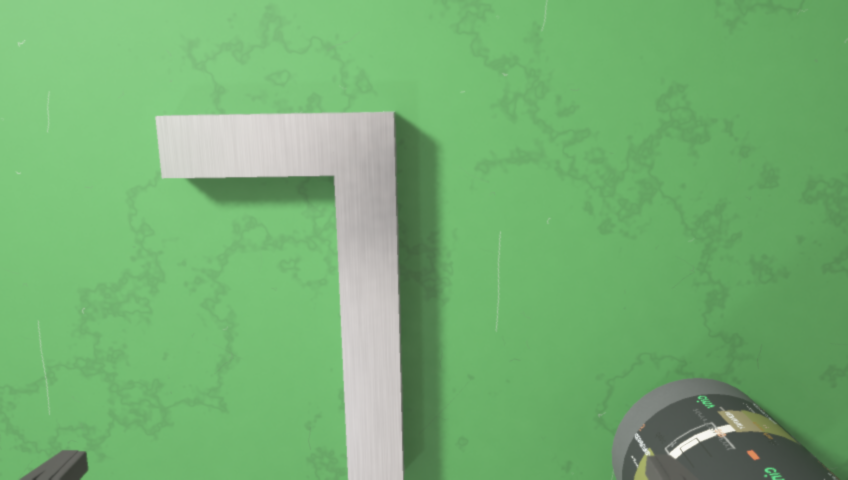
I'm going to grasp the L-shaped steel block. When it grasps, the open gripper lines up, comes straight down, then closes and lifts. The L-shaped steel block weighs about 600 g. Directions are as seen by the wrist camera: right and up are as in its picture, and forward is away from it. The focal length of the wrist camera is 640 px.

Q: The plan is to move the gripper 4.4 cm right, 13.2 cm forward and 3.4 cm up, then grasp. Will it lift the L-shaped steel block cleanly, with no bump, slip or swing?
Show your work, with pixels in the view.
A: Open fingertips: (372, 261) and (641, 263)
Their height above the table: 0.2 cm
Way in: a finger hits the L-shaped steel block at (365, 266).
Answer: No
